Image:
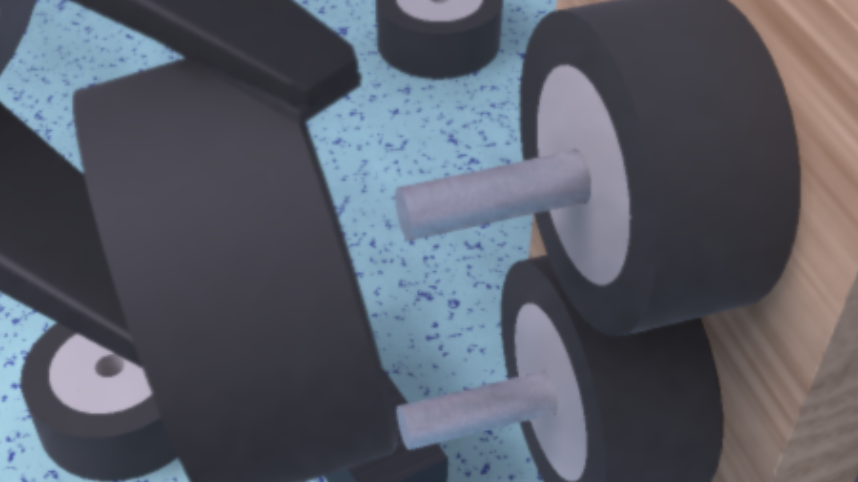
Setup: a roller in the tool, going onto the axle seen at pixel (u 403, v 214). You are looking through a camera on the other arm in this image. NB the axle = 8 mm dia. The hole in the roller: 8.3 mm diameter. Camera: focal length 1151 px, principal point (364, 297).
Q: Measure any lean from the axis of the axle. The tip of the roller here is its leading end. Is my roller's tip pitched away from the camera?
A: No.

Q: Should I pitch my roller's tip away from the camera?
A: Yes.

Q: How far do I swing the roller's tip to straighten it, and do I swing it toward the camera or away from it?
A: 5°, away from the camera

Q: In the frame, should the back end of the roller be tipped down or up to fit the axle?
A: up

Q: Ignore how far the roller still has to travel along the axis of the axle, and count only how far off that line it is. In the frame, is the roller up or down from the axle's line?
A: It's down from the line in the frame.

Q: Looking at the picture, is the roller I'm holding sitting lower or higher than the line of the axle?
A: lower

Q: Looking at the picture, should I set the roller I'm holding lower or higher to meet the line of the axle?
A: higher

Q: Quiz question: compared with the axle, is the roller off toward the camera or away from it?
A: Toward it

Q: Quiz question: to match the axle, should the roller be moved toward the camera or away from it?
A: Away from it

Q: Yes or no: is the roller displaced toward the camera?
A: Yes
